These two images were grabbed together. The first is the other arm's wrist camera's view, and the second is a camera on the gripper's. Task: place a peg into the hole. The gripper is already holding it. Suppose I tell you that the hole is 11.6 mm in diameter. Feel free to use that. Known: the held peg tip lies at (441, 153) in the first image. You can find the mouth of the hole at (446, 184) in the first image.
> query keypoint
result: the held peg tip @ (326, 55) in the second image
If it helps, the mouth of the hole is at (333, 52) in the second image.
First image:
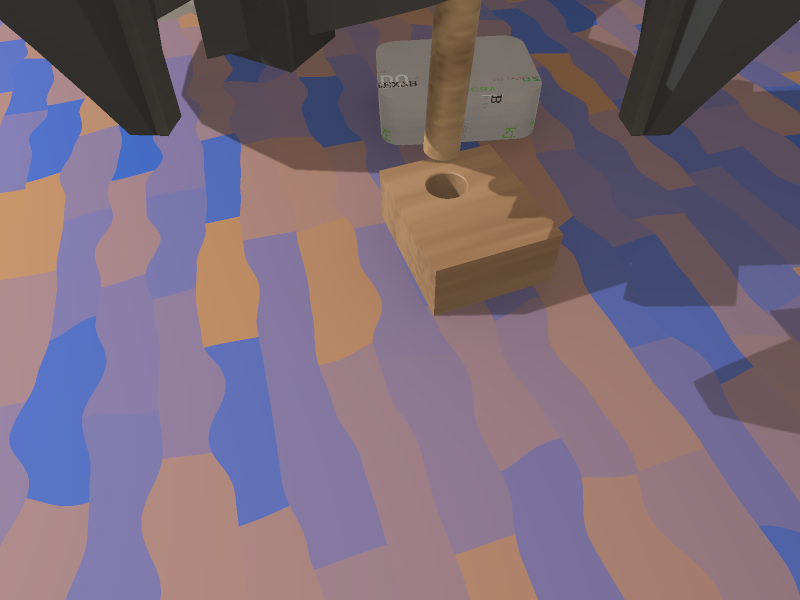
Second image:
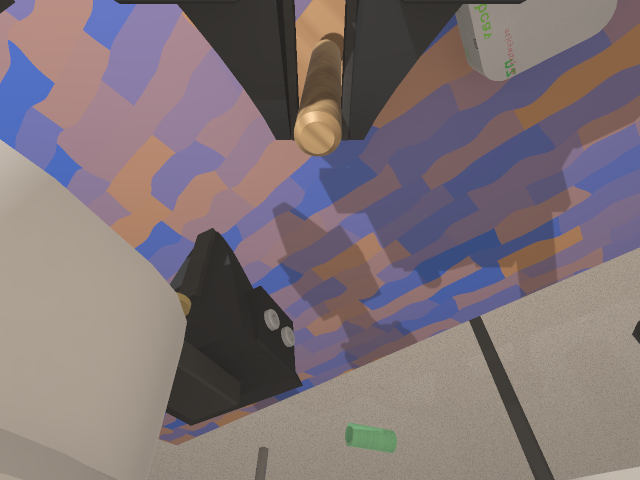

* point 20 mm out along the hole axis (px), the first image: (450, 121)
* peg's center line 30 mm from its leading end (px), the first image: (453, 42)
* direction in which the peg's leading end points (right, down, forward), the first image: [-0.03, 0.59, 0.81]
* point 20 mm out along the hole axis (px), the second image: (334, 64)
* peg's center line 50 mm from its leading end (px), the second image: (319, 116)
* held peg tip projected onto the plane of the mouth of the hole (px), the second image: (326, 48)
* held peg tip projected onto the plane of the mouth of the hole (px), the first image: (439, 189)
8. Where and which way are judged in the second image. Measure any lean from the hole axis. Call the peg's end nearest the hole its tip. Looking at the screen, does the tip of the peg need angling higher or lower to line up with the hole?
Lower
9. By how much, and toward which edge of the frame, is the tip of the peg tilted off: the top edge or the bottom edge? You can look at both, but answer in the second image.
4° toward the top edge
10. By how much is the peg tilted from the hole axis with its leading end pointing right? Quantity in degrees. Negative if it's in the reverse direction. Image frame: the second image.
2
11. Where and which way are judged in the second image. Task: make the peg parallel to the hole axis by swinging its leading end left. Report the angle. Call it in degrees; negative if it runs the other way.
2
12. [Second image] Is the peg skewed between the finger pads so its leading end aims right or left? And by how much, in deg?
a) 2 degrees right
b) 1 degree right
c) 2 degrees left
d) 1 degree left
a
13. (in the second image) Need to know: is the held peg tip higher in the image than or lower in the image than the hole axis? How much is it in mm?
higher, 1.1 mm
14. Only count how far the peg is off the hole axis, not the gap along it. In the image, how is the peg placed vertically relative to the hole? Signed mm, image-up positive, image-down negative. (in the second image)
+1.1 mm
